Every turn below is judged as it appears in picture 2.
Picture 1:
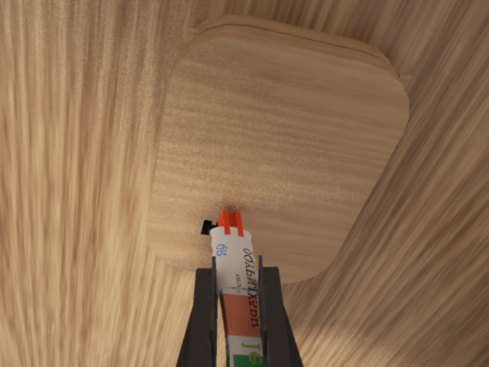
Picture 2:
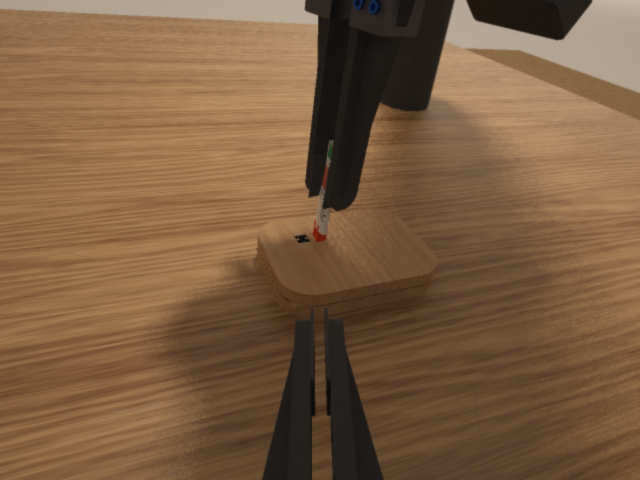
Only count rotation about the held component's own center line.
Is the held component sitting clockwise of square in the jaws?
Yes

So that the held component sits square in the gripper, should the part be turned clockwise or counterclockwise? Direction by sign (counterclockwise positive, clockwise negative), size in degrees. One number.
18
